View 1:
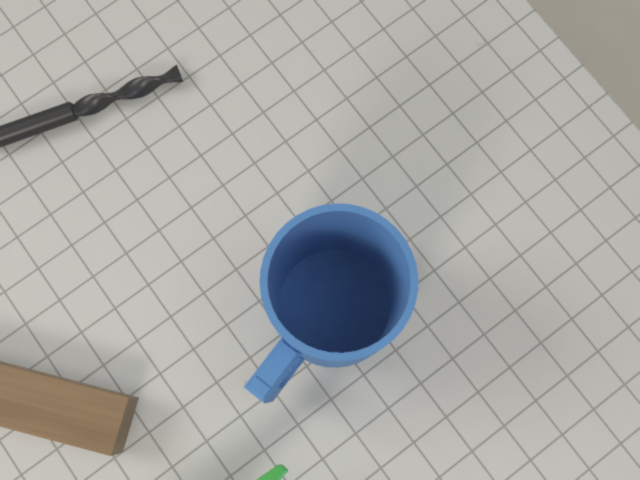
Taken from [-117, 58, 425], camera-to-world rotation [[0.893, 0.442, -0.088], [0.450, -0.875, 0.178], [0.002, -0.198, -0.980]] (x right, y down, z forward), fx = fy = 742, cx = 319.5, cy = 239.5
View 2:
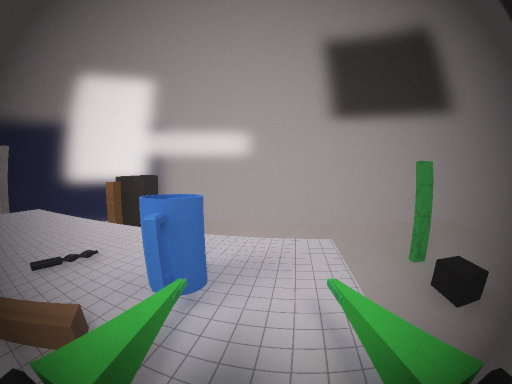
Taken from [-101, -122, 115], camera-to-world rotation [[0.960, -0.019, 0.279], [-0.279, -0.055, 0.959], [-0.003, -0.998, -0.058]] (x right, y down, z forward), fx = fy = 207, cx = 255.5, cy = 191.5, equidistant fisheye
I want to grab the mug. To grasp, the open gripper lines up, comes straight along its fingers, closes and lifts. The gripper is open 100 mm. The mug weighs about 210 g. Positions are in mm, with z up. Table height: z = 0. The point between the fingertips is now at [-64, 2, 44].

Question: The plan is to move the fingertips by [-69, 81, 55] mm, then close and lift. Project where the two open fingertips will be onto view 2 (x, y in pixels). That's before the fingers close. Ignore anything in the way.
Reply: [124, 197] and [214, 197]

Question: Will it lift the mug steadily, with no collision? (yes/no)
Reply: no
